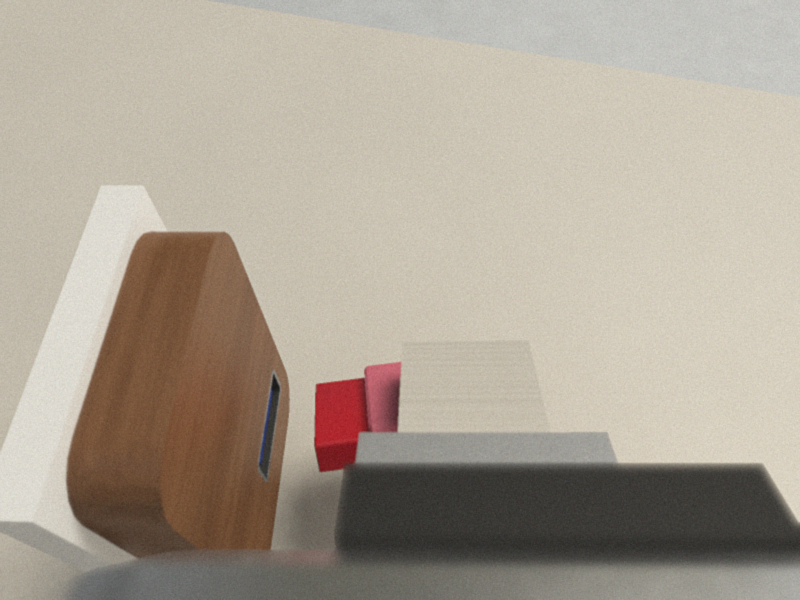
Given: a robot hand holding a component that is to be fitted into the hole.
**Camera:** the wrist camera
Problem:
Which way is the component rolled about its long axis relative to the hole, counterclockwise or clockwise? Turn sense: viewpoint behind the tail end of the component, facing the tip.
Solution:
clockwise

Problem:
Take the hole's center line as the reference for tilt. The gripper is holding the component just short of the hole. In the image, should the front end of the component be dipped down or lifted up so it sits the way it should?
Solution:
up

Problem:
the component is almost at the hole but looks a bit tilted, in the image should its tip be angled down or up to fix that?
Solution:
its tip should be angled up.

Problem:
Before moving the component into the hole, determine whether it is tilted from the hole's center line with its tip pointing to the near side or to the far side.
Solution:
near side

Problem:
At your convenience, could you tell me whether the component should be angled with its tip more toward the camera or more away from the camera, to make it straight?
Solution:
Away

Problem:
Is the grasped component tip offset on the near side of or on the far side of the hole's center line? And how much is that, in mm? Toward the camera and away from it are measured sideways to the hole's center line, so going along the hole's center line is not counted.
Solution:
0.0 mm
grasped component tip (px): [317, 426]
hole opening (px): [270, 424]
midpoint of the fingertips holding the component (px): [463, 399]
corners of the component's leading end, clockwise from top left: [315, 382], [320, 409], [319, 474], [313, 445]
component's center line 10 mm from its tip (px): [368, 419]
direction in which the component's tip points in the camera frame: [-0.99, 0.12, -0.04]
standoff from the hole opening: 9.2 mm
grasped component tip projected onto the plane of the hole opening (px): [270, 425]
